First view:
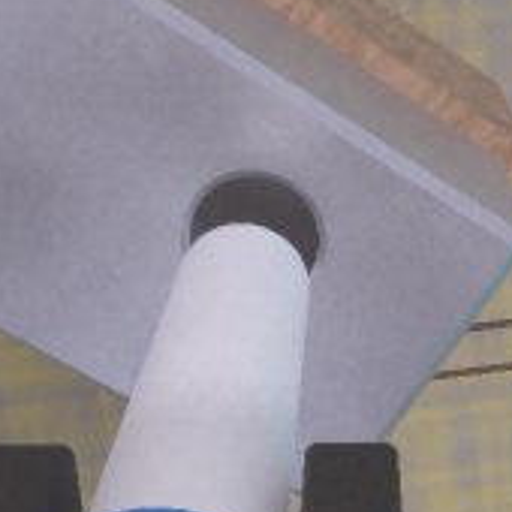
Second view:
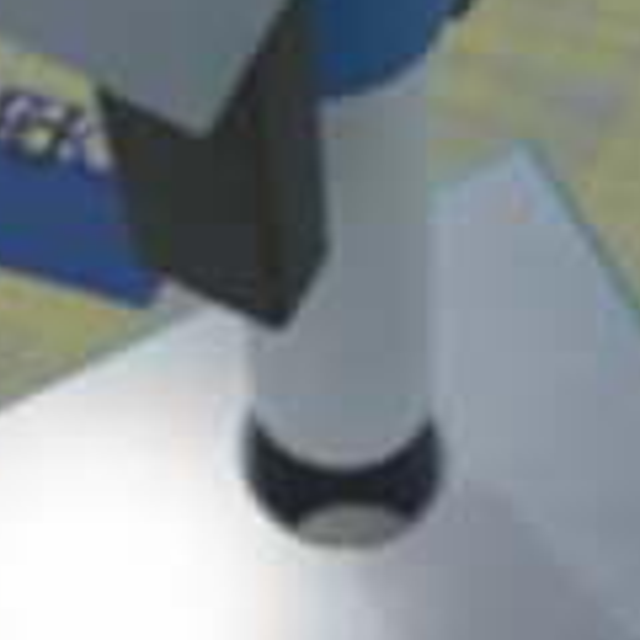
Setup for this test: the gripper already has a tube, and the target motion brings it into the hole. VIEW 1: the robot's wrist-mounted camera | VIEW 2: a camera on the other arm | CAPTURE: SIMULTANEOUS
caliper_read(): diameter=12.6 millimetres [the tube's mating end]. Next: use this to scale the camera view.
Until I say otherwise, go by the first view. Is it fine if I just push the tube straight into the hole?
Yes. It's lined up and straight, so push it straight in.
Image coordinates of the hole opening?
(253,242)
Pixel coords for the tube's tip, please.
(244,283)
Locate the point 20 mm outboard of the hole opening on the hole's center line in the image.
(237,314)
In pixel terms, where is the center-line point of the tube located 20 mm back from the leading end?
(224,369)
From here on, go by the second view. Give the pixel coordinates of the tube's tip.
(342,385)
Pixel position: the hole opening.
(345,449)
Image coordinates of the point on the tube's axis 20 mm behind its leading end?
(332,260)
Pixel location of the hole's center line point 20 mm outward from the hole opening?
(337,337)
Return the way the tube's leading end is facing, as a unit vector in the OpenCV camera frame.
[-0.14, 0.25, 0.96]
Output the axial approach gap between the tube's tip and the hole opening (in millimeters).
12.0
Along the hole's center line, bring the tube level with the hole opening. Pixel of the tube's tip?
(346,450)
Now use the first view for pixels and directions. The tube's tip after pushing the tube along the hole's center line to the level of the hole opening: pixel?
(253,243)
